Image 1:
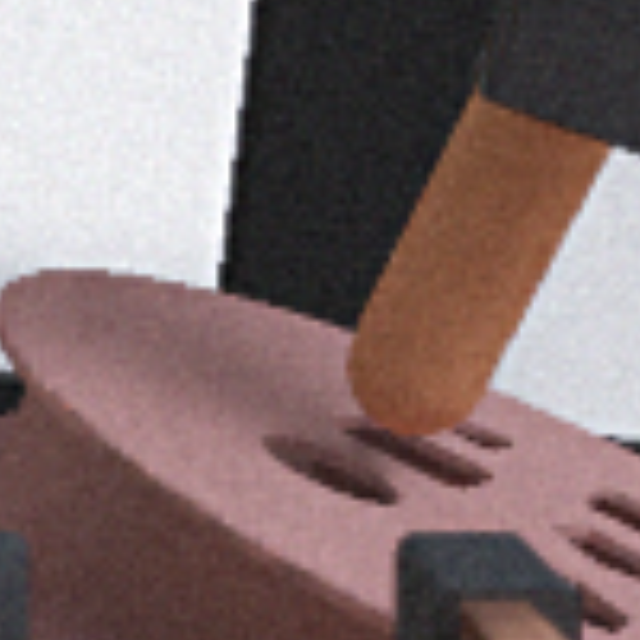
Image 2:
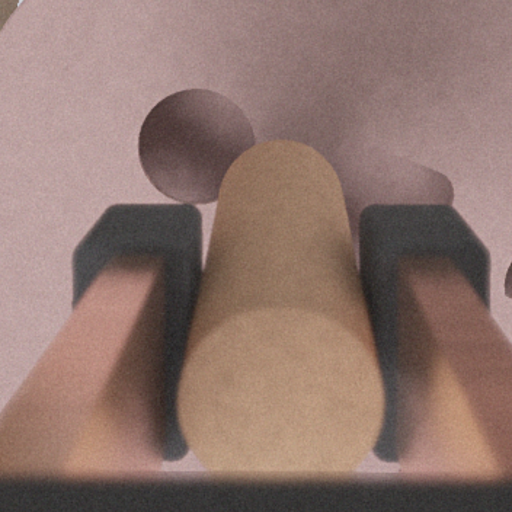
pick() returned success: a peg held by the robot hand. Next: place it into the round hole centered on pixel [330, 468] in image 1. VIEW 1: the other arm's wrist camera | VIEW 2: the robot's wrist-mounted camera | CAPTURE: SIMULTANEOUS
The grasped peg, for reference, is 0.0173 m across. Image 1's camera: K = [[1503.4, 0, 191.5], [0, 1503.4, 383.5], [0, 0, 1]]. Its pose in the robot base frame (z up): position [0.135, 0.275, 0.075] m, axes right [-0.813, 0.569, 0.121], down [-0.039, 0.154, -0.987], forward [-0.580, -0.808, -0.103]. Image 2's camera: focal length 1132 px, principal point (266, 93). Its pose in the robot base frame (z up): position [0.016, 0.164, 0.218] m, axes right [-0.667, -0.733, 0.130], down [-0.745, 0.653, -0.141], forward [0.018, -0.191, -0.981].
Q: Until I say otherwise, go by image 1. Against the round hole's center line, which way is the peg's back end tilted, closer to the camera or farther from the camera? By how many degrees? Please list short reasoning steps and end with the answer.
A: If it were straight, the peg would be seen about 78° from end-on
It's seen about 76° from end-on
Its back end leans 78 - 76 = 2° closer to the camera, so its tip points farther from the camera
Final answer: 2° closer

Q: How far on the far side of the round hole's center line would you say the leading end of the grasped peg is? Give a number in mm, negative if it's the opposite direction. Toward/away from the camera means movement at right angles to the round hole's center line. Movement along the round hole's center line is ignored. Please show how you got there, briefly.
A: Tip at (386, 425), round hole at (330, 468)
Gap along the axis ≈ 4.7 mm
Pushed straight in, it lands at (371, 459)
Its miss has a component of 25.2 px farther from the camera
Scale that way ≈ 1.97 px/mm
Offset = 25.2 / 1.97 = 12.8 mm
Final answer: 12.8

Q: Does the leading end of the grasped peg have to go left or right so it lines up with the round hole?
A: Left

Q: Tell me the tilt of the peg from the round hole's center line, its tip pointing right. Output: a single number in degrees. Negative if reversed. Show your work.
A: Tip at (386, 425)
30 mm back along its center line: (499, 205)
If it were straight, that would be at (487, 199)
The difference has a component of 13.1 px right
At about 8.53 px/mm, that's 13.1 / 8.53 = 1.5 mm
Its back end leans asin(1.5 / 30) = 3° that way, so its tip points left
Final answer: -3
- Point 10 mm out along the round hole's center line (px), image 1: (364, 391)
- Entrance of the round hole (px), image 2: (196, 147)
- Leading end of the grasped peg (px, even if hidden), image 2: (281, 185)
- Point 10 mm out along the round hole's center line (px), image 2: (194, 159)
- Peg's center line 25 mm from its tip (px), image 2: (280, 237)
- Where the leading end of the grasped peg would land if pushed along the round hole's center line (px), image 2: (279, 179)

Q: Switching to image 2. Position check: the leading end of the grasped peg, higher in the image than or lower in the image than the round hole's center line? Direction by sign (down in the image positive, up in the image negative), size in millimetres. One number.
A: 5.0

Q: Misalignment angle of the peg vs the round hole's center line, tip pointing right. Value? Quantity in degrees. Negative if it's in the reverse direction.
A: 2
